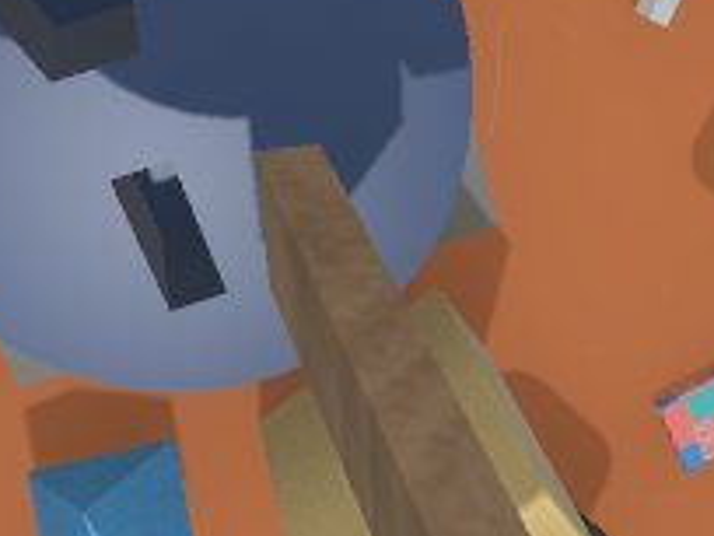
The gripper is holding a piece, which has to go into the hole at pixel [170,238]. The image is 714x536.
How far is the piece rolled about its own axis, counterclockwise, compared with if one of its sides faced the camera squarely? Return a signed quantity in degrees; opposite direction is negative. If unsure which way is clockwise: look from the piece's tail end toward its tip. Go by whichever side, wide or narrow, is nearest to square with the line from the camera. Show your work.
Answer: Across its tip, its midline runs from [262, 222] to [325, 214]
Square to the camera, that would run from [265, 231] to [322, 205]
So it's rolled about 18° clockwise
So: -18

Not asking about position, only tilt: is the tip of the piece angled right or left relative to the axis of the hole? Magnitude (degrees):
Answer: 4° left

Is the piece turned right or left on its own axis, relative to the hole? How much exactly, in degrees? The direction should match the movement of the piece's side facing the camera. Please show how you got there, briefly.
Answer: Across its tip, its midline runs from [262, 222] to [325, 214]
Matched to the hole, that would run from [264, 229] to [323, 207]
So it's rolled about 14° right
So: 14° right

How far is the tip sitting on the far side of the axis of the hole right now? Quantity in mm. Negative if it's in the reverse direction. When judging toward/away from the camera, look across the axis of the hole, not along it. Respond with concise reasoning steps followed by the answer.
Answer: Tip at [293, 218], hole at [170, 238]
Gap along the axis ≈ 12.0 mm
Pushed straight in, it lands at [284, 191]
Its miss has a component of 26.1 px closer to the camera
Scale that way ≈ 6.38 px/mm
Offset = 26.1 / 6.38 = 4.1 mm
So: -4.1

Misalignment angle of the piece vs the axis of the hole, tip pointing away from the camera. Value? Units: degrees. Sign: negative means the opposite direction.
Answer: -9

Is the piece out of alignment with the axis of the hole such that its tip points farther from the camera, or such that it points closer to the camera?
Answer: Closer
